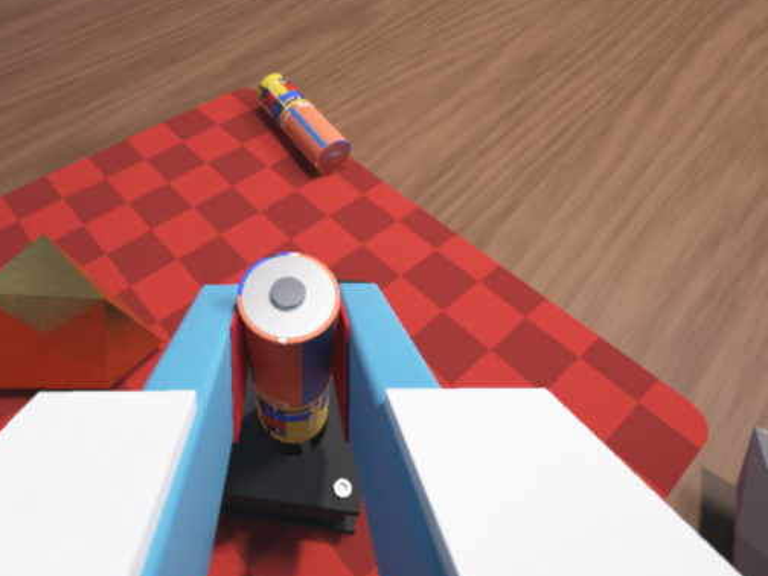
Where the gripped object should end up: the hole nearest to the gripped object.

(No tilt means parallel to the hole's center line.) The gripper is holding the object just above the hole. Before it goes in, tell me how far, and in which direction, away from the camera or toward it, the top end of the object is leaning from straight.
6 degrees, toward the camera
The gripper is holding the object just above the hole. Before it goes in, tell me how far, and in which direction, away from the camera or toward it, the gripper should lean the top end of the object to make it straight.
6 degrees, away from the camera
